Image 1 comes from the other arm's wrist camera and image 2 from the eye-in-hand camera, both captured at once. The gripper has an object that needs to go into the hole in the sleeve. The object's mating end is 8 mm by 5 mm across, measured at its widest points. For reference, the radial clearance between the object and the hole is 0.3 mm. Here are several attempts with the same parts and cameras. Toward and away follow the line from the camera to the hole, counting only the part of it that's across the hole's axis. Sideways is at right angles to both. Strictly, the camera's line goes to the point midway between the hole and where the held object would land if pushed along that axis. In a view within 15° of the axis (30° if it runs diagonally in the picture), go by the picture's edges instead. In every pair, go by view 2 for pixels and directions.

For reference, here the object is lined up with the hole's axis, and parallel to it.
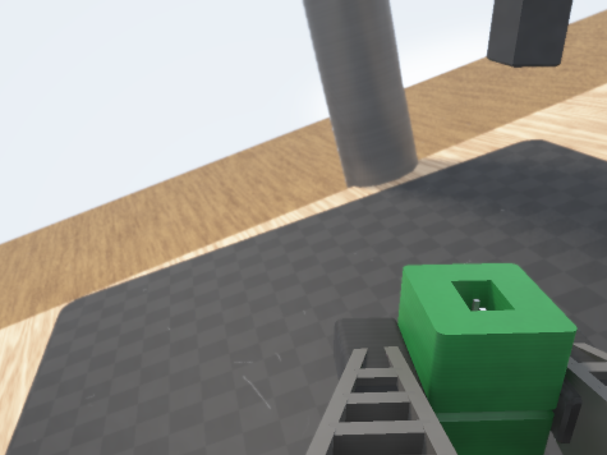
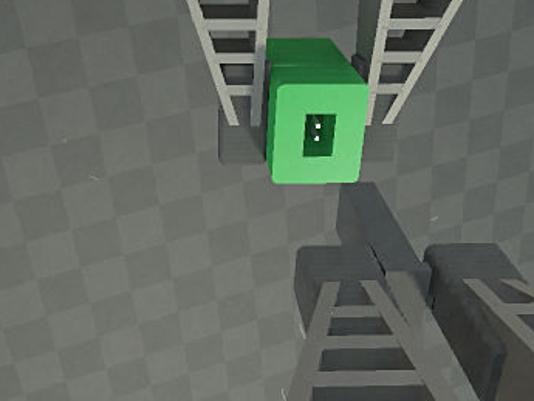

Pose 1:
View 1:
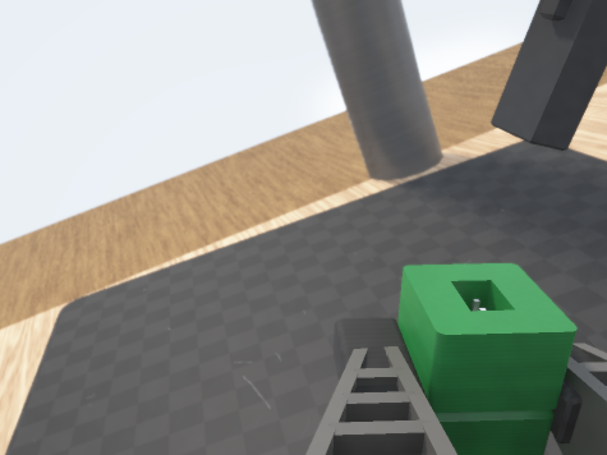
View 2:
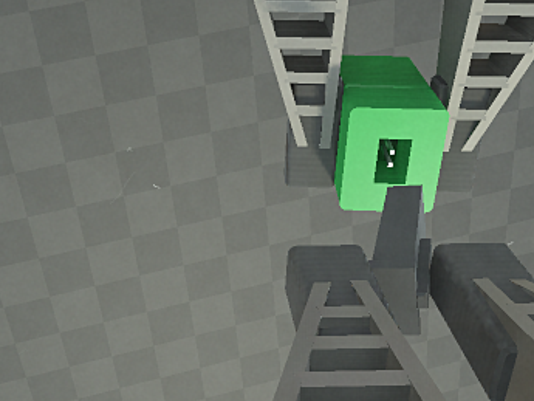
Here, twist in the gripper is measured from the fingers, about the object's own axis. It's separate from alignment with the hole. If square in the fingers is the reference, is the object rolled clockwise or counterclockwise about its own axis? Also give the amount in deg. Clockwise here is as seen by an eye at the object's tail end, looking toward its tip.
12 deg counterclockwise
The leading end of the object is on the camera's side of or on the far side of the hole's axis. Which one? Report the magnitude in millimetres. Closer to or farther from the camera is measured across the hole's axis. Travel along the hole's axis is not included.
1.9 mm to the camera's side
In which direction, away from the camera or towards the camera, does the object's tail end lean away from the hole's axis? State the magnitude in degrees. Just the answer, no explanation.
7 deg towards
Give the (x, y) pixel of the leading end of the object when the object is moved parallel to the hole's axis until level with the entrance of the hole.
(384, 155)
